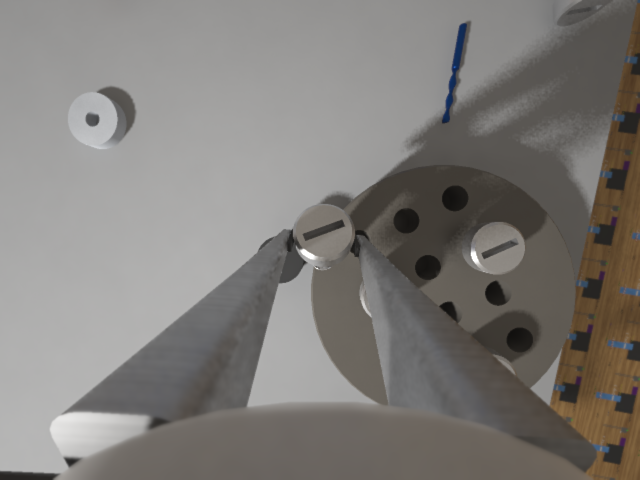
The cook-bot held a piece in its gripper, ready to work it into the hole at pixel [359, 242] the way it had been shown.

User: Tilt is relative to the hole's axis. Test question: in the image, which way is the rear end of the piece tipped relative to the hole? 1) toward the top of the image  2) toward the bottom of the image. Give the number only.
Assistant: 1
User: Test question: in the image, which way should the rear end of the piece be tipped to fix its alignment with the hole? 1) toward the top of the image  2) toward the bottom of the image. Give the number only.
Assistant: 2
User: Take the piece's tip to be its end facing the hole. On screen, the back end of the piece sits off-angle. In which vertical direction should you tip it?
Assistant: Down
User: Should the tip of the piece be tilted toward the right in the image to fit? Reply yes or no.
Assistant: yes
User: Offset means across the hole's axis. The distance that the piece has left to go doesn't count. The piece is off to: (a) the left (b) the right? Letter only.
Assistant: a
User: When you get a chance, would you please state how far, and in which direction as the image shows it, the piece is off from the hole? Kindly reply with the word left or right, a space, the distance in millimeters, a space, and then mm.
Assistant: left 24 mm
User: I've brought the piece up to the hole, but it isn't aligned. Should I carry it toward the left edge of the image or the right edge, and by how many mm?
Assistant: The right edge, 24 mm
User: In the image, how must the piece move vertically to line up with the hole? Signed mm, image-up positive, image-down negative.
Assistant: +11 mm
